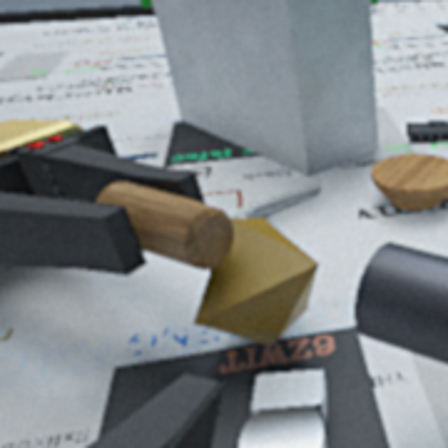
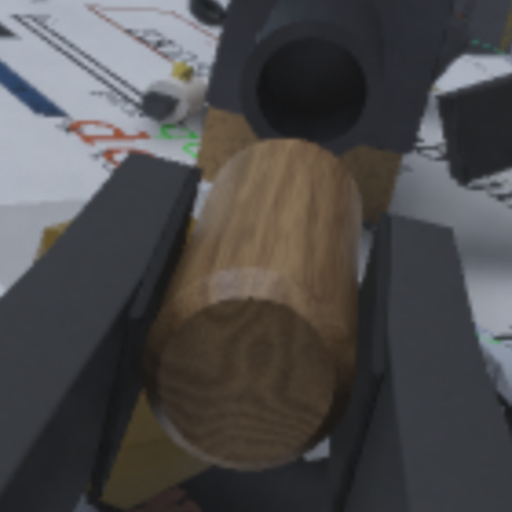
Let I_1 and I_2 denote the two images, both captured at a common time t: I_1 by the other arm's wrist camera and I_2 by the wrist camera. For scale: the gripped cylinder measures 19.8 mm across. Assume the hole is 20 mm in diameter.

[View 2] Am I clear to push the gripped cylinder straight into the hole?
Yes. It's lined up and straight, so slide it straight in.
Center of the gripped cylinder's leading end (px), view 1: (215, 240)
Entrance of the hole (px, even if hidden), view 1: (380, 290)
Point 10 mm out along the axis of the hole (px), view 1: (349, 280)
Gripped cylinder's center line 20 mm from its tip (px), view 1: (167, 226)
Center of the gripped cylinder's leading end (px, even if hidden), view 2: (285, 207)
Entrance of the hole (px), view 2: (311, 91)
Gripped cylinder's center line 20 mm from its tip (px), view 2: (270, 273)
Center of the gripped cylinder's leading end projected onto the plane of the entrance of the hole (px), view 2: (312, 90)
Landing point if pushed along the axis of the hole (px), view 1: (380, 290)
